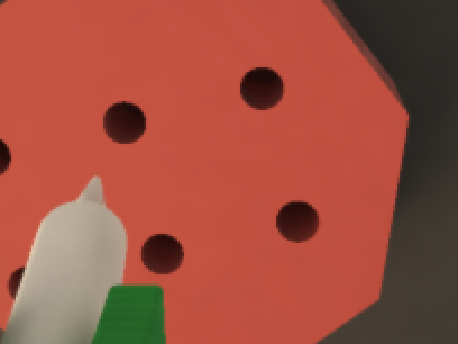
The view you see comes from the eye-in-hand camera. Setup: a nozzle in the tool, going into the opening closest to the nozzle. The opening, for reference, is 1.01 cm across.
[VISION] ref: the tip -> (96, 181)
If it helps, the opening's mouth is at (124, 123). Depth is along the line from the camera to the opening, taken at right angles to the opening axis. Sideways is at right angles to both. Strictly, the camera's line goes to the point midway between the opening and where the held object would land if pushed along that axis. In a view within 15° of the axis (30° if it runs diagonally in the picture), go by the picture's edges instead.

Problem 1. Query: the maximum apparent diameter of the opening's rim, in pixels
44 px
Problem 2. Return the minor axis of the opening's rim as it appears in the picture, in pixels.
42 px
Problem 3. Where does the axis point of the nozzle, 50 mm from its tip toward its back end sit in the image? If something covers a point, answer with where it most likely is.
(61, 332)
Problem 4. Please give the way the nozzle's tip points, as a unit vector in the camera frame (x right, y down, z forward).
[-0.05, -0.20, 0.98]
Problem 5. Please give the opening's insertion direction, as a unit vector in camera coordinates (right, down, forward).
[0.03, -0.13, 0.99]
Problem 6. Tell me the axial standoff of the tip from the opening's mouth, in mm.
36.5 mm
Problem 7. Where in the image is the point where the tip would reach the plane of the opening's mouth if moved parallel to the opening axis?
(124, 123)
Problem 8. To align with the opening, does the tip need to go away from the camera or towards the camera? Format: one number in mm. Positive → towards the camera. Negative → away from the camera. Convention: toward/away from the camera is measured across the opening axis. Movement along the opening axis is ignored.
0.1
